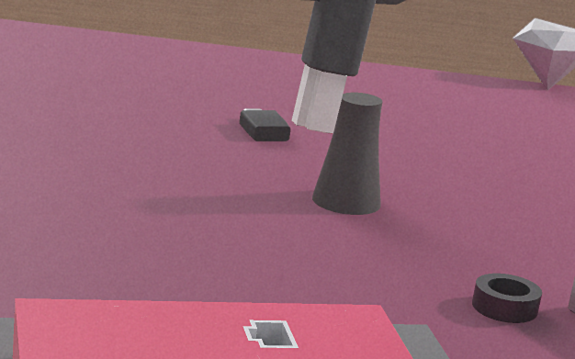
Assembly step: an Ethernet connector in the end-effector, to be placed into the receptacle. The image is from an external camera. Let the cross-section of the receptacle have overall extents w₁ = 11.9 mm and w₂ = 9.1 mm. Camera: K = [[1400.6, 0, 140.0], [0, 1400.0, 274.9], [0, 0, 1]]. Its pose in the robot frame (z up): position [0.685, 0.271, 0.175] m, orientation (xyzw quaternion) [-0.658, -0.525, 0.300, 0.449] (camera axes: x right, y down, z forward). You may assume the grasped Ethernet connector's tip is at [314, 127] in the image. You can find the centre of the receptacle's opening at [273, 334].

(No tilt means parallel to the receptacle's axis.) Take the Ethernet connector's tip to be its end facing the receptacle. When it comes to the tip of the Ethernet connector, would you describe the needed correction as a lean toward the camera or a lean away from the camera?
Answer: Away

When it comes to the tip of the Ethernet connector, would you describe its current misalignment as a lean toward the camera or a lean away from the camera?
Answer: Toward

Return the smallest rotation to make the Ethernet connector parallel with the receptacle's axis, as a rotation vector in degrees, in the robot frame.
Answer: [9, 5, 0]

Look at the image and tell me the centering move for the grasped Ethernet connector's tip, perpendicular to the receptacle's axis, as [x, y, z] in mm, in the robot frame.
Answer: [35.9, -19.8, 0.0]

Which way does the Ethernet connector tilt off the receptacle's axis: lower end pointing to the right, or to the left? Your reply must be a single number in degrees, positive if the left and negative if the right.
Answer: 6

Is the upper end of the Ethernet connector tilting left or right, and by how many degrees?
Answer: Right, 6 degrees

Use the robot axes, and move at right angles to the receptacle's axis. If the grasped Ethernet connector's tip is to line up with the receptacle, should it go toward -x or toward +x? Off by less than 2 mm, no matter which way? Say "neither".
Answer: +x

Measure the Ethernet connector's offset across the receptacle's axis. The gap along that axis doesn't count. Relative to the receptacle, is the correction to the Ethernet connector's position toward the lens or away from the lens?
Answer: Toward the lens

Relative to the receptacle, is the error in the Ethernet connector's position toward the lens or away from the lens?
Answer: Away from the lens
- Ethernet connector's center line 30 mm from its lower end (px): [342, 8]
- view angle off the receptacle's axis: 64°
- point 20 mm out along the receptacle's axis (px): [283, 257]
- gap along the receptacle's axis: 39 mm
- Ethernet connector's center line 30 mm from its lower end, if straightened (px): [330, 9]
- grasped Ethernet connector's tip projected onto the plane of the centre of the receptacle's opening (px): [295, 267]
